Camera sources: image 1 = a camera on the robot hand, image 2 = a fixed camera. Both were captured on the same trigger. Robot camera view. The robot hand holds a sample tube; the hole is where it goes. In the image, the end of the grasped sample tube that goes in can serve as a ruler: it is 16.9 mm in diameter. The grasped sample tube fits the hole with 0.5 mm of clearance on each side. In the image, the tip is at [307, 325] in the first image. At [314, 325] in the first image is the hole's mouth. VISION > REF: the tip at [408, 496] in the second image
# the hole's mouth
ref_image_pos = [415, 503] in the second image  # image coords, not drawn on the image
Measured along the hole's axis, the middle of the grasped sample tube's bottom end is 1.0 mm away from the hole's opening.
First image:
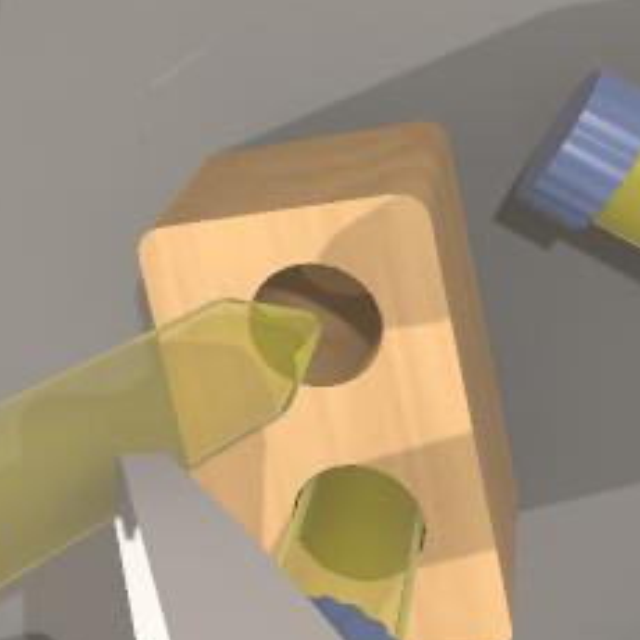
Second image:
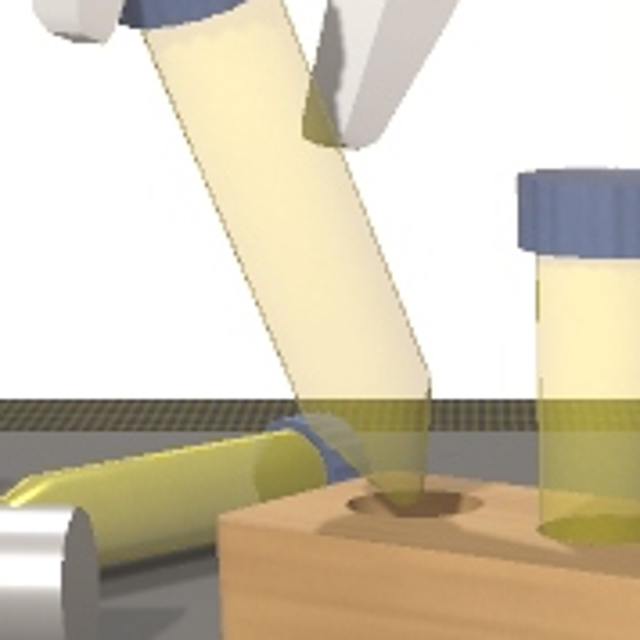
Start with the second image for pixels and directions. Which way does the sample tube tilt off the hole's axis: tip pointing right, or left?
right

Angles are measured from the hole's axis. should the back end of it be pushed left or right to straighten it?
right

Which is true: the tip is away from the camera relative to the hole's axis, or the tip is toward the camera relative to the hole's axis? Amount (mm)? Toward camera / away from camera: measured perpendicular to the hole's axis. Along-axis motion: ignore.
toward, 0.3 mm

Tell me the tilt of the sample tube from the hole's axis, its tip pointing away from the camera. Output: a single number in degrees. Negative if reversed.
17

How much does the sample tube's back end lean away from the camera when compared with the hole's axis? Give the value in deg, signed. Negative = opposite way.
-17
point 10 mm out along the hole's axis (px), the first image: [303, 354]
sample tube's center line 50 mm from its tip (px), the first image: [57, 460]
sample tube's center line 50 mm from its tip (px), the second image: [269, 155]
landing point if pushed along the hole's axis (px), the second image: [408, 504]
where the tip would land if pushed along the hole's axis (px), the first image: [308, 322]

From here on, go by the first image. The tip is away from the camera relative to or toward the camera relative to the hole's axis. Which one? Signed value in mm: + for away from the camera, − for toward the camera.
-0.1
